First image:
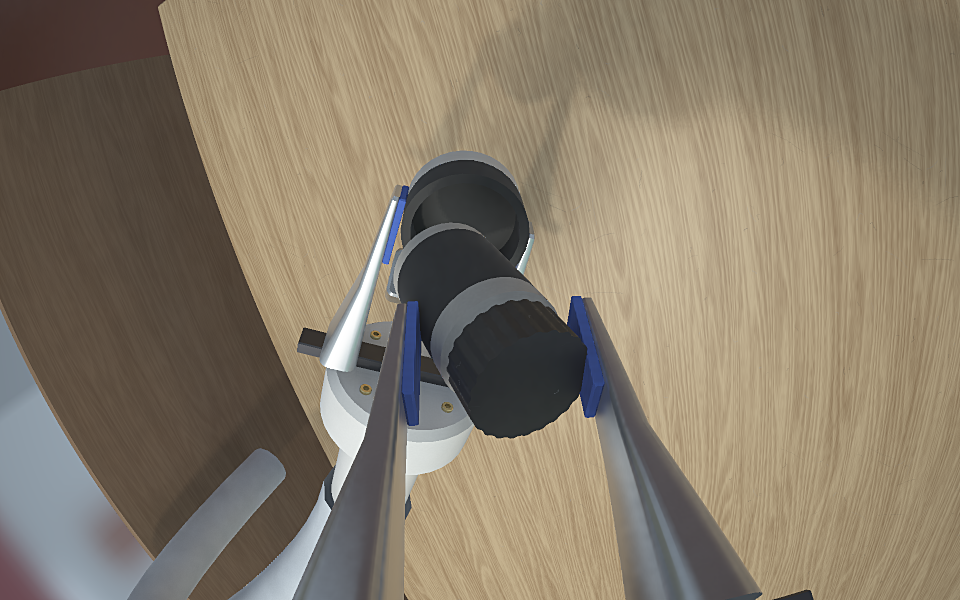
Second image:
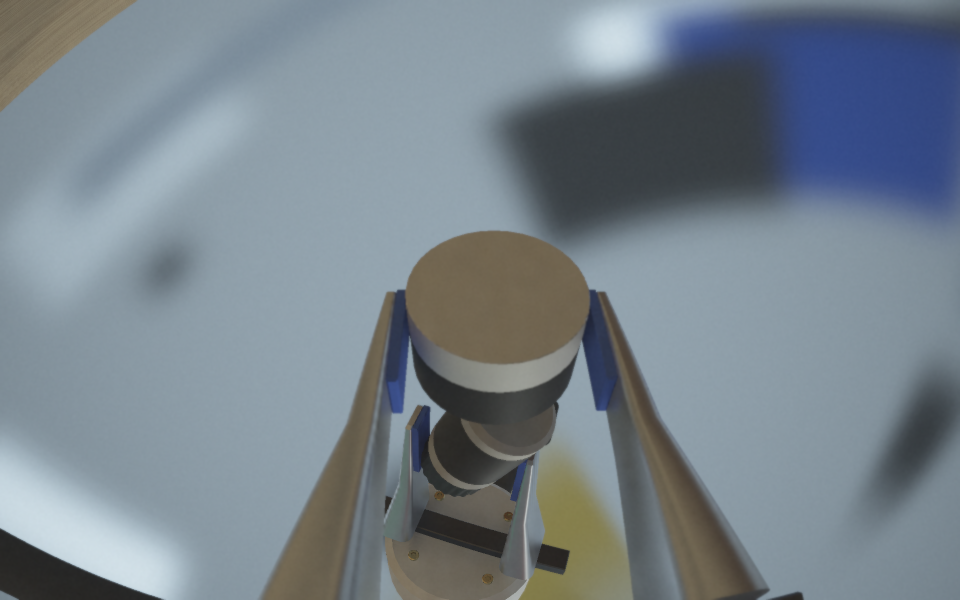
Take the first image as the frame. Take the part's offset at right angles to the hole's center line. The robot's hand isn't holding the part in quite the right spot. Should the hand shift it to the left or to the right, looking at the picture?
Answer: It should shift it to the right.
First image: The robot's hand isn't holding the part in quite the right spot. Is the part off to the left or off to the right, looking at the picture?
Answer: It's off to the left.
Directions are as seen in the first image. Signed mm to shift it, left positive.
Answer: -7 mm
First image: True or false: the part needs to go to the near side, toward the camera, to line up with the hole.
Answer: False
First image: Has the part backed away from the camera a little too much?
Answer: No
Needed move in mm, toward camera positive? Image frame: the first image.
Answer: -1 mm
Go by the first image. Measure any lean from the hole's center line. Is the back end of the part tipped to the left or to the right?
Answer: right
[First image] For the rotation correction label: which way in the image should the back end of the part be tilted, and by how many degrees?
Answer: Left, 20°
